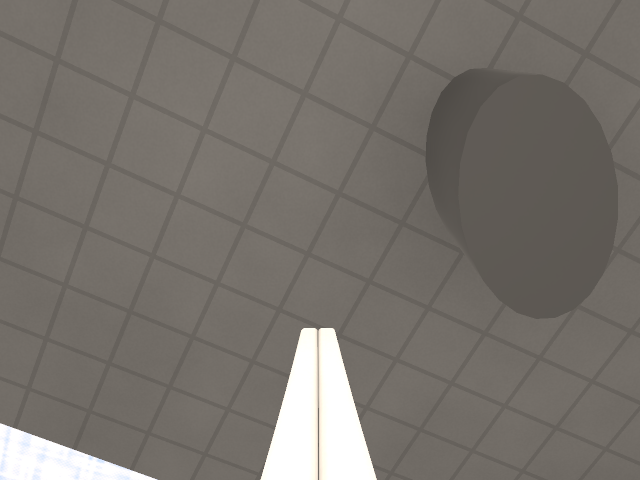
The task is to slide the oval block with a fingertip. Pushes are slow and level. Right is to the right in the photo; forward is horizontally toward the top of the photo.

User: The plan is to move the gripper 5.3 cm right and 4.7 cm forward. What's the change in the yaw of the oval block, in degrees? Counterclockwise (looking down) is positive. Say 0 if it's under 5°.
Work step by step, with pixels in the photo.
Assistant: The push goes from [318, 341] to [529, 177].
In the photo, it goes mostly right.
The center of mass is at [510, 186]. Projected to the push's height, it's at [516, 190].
The push's line passes through the center of mass.
Pushing right, through the center of mass, slides it with almost no turn.
Answer: 0

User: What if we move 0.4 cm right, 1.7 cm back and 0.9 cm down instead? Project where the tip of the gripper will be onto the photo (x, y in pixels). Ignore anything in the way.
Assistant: [331, 373]
